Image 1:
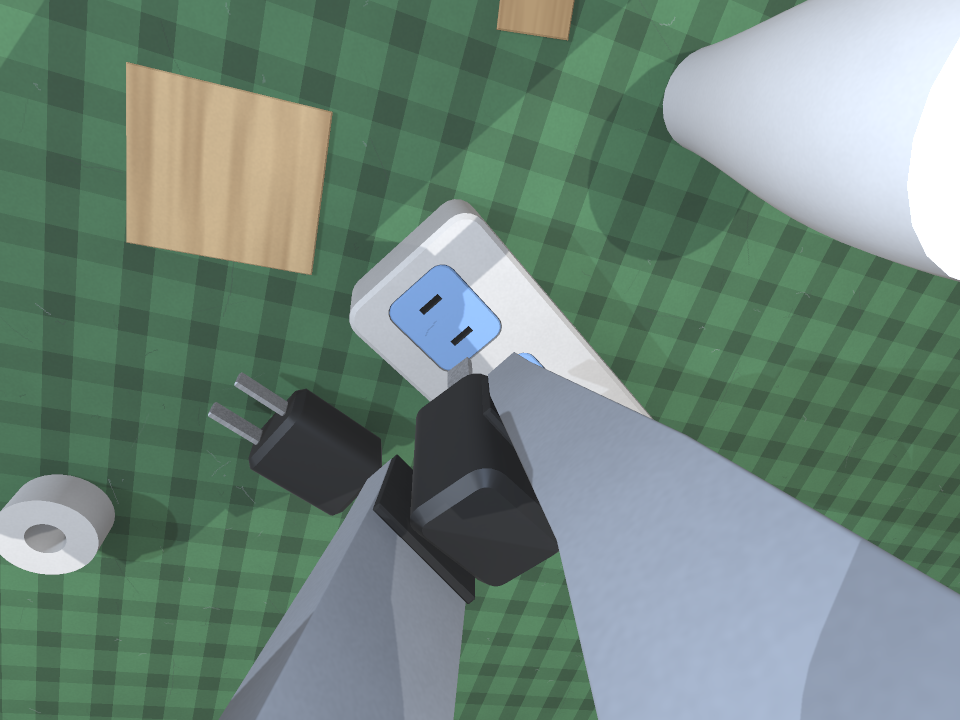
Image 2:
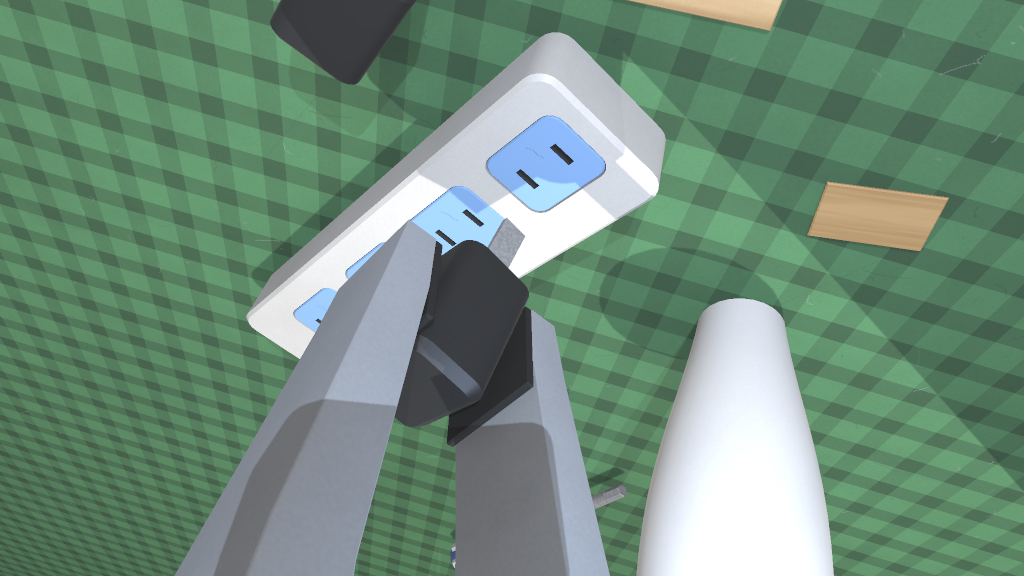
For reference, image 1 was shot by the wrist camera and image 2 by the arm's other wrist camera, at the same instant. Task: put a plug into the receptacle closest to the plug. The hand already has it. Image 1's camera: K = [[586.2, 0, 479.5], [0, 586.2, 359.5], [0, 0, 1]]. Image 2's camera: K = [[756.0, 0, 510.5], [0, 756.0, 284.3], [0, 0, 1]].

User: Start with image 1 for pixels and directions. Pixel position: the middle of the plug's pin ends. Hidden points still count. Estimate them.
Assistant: (476, 381)
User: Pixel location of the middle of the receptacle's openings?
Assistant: (446, 320)
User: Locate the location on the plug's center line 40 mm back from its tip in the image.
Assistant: (487, 499)
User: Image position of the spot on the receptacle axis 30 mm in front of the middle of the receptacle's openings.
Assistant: (460, 369)
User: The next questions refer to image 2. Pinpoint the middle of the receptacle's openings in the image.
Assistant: (544, 167)
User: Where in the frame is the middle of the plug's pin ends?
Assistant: (497, 238)
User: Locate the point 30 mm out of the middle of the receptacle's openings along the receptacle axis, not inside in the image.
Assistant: (518, 248)
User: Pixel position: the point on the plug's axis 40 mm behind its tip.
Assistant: (430, 355)
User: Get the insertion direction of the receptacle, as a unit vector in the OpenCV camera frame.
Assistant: [0.23, -0.71, 0.66]
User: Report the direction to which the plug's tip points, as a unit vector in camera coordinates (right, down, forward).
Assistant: [0.32, -0.63, 0.70]
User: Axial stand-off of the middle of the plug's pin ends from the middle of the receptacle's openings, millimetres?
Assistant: 22.3 mm
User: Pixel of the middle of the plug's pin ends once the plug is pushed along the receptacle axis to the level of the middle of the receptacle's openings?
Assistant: (517, 180)
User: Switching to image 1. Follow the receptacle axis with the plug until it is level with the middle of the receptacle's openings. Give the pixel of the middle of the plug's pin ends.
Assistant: (464, 344)
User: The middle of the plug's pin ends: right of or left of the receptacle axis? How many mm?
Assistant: right, 2.7 mm
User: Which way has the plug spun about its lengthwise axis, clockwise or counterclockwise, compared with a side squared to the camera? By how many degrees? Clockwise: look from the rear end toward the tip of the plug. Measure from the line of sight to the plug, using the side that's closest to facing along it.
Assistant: counterclockwise, 35°
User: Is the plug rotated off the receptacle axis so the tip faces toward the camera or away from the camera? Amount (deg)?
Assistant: toward, 4°
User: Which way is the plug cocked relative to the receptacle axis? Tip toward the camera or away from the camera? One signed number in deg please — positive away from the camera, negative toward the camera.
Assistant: -4
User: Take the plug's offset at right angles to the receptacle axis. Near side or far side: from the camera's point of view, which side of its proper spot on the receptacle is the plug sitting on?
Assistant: Far side
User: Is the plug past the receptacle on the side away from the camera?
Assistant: Yes
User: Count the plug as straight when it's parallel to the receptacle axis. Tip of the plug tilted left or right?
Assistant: Right
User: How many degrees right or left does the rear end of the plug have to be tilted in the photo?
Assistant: 7° right.
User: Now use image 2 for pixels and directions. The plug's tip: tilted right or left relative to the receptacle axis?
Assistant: right
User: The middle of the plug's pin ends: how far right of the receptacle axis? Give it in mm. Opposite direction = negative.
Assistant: -5.3
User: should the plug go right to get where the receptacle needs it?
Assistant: yes
